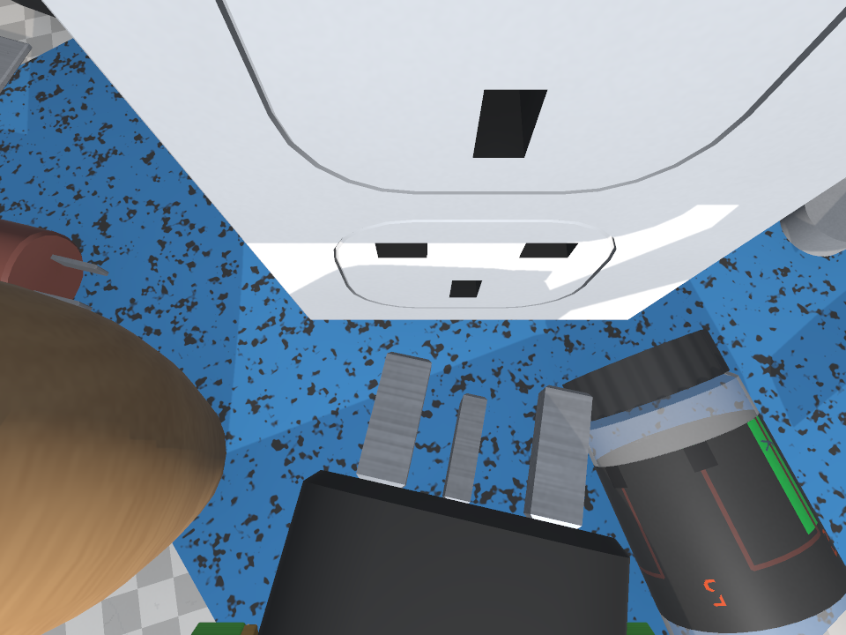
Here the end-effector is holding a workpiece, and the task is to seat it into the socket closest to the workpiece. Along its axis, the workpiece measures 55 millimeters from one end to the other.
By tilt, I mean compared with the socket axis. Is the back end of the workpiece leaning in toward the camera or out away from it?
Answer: toward
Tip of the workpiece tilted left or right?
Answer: Right
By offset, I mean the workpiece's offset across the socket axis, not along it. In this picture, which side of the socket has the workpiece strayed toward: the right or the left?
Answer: It has strayed toward the right.
